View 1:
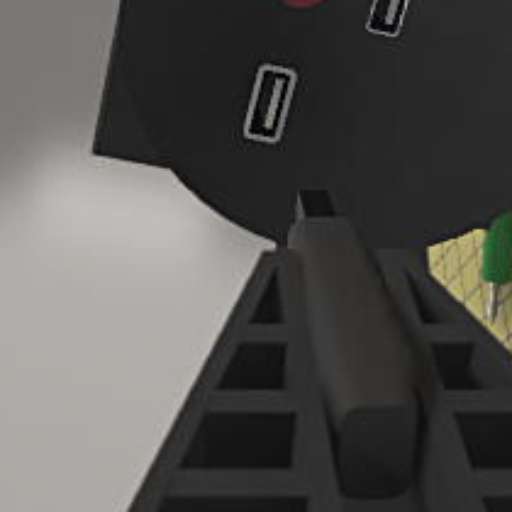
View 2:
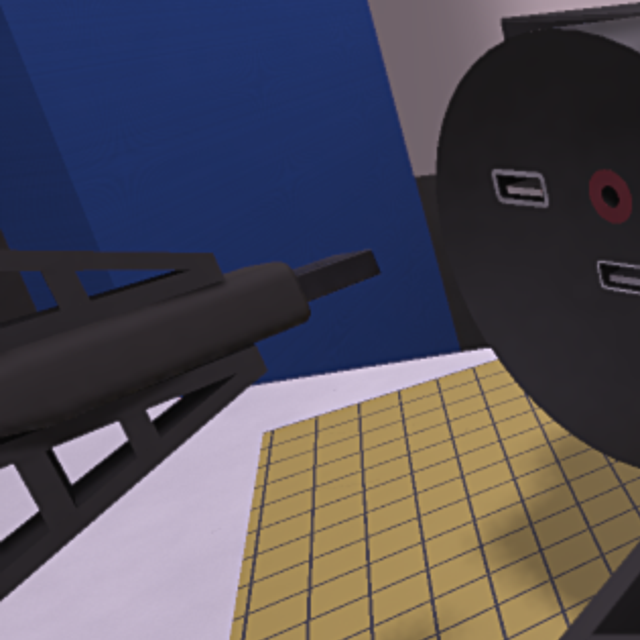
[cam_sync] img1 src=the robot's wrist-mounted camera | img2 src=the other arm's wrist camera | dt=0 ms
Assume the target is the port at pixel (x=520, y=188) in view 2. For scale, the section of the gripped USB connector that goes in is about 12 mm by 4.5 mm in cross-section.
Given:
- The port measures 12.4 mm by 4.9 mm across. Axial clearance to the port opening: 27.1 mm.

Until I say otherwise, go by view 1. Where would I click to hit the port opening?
(269, 104)
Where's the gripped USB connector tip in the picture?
(310, 224)
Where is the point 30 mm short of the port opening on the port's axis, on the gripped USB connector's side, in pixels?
(289, 177)
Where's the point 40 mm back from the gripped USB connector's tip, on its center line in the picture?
(362, 407)
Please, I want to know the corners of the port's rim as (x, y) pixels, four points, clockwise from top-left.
(264, 69), (291, 75), (274, 138), (248, 132)
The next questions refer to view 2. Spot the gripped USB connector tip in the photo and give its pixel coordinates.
(357, 264)
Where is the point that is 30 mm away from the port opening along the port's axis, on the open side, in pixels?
(360, 242)
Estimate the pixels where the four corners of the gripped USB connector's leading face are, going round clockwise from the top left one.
(334, 255), (371, 248), (382, 273), (344, 279)
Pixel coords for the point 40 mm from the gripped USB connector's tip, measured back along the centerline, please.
(25, 385)
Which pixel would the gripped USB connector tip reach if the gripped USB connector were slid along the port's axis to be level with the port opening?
(497, 213)
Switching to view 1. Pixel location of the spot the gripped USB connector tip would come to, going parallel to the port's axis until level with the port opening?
(289, 152)
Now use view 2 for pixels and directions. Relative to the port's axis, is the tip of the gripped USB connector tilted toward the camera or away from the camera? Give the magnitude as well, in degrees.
0°
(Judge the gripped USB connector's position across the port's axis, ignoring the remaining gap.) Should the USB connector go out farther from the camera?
No
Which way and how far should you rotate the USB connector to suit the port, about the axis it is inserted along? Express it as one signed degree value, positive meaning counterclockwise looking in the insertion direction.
-12°
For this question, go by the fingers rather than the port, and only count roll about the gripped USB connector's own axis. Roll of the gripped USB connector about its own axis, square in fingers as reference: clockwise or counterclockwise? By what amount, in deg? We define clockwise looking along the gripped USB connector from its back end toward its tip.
0°
